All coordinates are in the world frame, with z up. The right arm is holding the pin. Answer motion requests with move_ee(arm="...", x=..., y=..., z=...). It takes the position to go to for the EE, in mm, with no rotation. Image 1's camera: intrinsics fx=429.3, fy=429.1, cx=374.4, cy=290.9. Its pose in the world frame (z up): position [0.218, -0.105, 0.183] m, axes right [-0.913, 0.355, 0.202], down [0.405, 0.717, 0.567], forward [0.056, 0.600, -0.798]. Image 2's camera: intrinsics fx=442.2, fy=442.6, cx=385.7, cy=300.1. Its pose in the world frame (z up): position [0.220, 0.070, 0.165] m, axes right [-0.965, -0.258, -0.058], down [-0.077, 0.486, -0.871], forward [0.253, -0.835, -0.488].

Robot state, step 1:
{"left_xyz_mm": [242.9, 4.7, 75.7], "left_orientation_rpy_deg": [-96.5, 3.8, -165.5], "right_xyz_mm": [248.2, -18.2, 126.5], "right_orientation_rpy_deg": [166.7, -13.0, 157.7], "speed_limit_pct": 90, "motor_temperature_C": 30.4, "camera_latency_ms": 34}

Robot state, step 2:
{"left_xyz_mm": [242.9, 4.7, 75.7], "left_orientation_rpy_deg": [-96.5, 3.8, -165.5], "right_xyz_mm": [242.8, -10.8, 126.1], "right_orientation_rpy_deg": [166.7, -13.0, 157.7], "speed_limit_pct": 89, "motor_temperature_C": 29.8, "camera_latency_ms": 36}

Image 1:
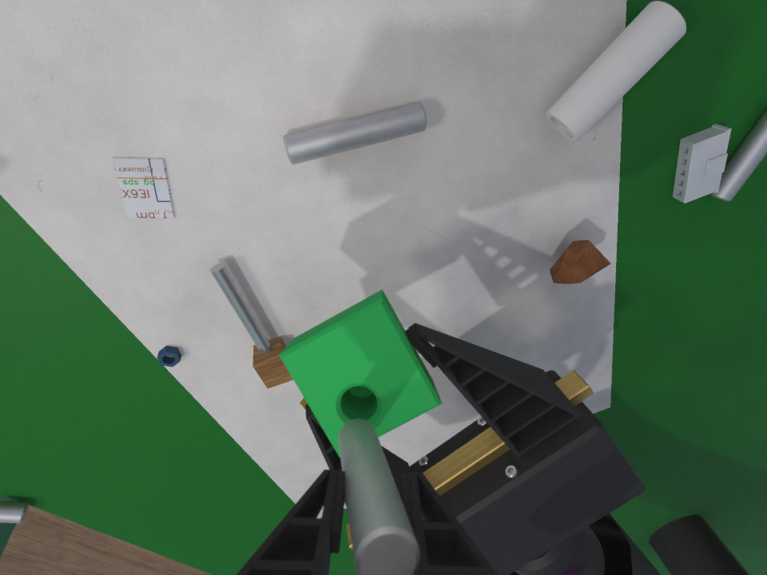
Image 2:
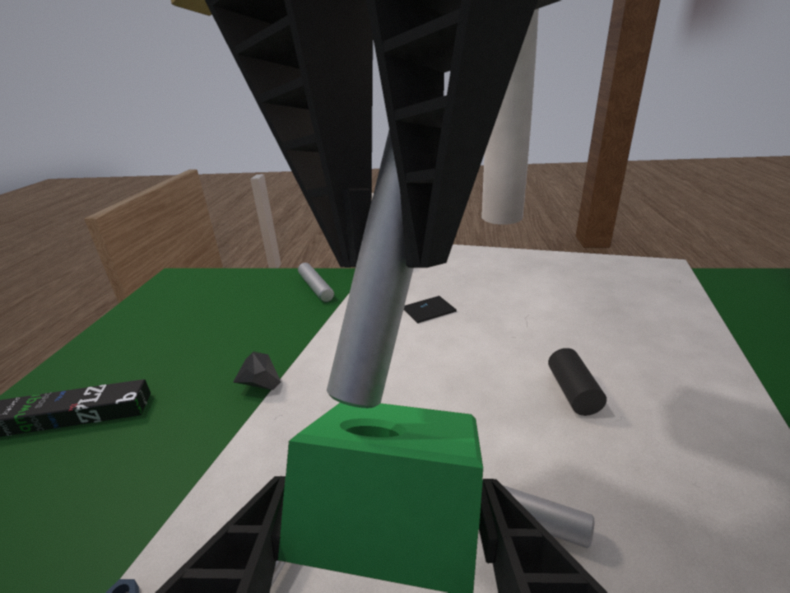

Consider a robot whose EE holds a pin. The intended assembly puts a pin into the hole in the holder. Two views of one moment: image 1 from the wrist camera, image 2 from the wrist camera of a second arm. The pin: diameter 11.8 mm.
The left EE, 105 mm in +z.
move_ee(arm="left", x=242.9, y=4.7, z=180.7)

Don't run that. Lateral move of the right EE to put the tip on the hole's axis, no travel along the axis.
move_ee(arm="right", x=239.7, y=-16.4, z=122.7)

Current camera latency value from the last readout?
36 ms
